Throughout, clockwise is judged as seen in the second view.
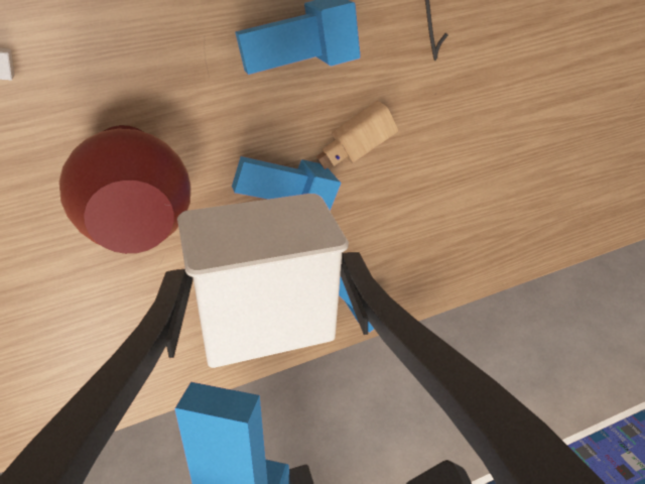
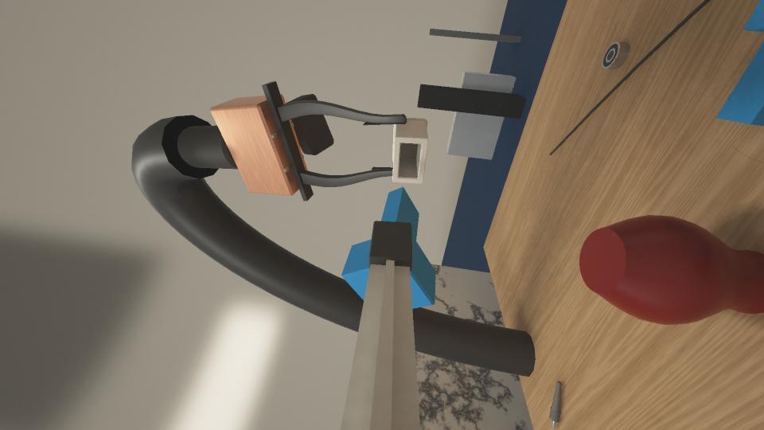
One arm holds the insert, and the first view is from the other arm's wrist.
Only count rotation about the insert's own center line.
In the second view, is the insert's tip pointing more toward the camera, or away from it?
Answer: Away
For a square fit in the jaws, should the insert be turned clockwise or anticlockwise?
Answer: Clockwise
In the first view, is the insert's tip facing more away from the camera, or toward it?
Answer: Toward
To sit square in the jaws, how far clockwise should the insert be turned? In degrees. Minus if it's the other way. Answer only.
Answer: 31
